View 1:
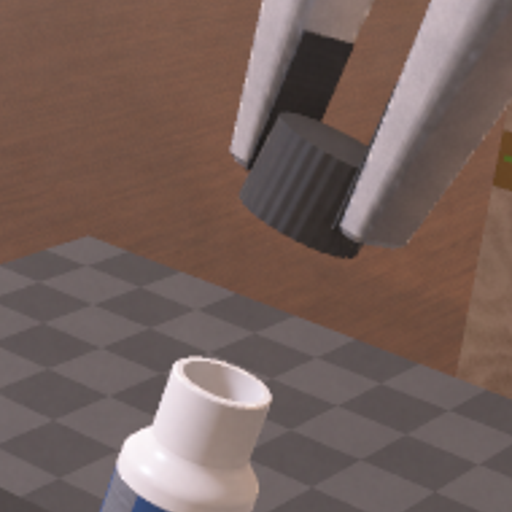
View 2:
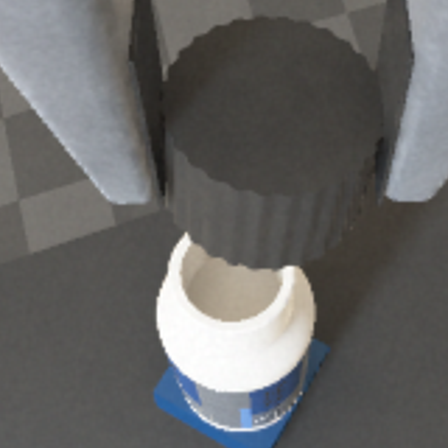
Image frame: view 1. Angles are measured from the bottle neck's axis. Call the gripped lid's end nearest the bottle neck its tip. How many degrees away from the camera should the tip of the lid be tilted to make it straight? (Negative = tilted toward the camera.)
2°
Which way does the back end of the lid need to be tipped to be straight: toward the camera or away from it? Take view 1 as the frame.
The back end needs to be tipped toward the camera.
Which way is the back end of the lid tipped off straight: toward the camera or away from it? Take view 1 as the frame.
The back end is tipped away from the camera.
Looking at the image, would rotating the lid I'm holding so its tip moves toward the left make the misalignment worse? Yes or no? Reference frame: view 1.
Yes
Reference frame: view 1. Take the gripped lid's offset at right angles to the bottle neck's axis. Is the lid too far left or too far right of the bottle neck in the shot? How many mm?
Right, 2.8 mm
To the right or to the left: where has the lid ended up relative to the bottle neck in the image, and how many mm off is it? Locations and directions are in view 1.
To the right, 2.8 mm
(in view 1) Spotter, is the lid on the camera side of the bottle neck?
Yes
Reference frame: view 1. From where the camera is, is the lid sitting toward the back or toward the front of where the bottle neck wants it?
front
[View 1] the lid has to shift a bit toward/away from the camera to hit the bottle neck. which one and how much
away, 4.5 mm
